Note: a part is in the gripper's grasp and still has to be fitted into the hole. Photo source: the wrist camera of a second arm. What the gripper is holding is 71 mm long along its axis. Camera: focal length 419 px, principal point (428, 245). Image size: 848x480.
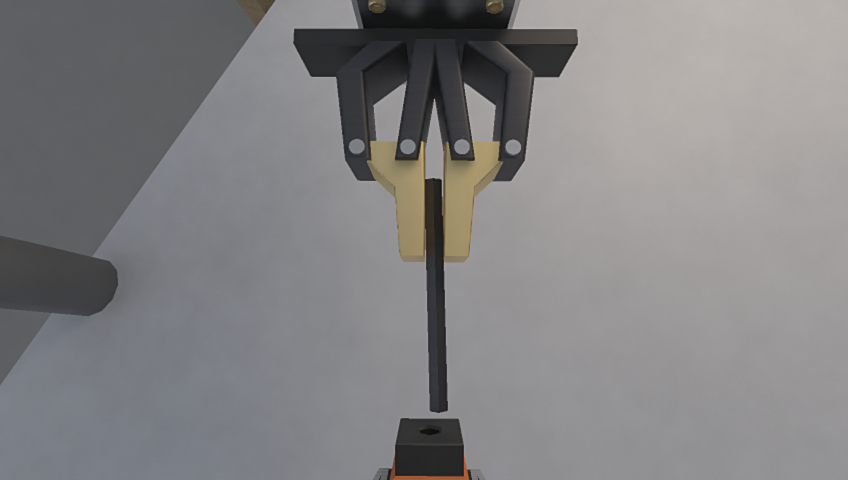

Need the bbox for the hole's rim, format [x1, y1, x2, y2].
[419, 425, 439, 434]

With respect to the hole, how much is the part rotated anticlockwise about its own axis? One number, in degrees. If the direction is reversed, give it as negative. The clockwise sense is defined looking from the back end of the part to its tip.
0

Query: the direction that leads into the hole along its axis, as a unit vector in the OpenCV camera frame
[-0.01, 1.00, -0.06]

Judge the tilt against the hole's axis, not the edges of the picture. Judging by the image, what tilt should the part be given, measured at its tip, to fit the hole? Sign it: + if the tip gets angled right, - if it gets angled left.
-2°

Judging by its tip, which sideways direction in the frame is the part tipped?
Right

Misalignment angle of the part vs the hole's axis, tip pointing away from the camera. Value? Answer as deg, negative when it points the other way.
0

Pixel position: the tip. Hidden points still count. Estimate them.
(438, 409)

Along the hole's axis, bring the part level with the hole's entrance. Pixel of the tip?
(438, 427)

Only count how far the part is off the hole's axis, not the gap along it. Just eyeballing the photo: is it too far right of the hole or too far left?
It's too far right.

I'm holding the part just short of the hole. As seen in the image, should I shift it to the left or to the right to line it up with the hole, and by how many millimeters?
To the left, 3 mm

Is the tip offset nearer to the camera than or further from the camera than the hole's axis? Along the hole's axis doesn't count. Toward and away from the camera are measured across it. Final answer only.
further

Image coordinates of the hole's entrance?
(429, 429)

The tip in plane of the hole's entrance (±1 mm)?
no

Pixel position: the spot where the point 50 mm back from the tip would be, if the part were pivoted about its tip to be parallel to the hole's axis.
(439, 246)

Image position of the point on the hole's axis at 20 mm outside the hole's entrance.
(430, 362)

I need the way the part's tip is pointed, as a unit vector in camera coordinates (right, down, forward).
[0.02, 1.00, -0.06]

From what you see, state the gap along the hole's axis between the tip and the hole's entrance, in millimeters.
5 mm
